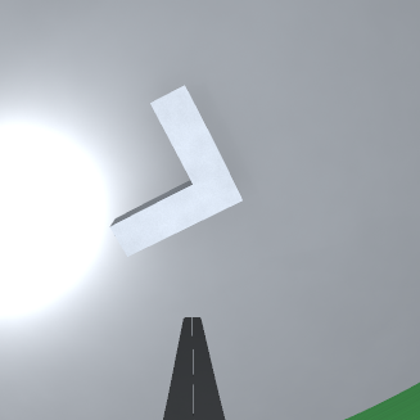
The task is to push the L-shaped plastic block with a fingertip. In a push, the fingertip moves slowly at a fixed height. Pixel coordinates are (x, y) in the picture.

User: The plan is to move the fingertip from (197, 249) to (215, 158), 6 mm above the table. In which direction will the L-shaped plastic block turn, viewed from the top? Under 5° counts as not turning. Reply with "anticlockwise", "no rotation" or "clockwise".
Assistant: anticlockwise
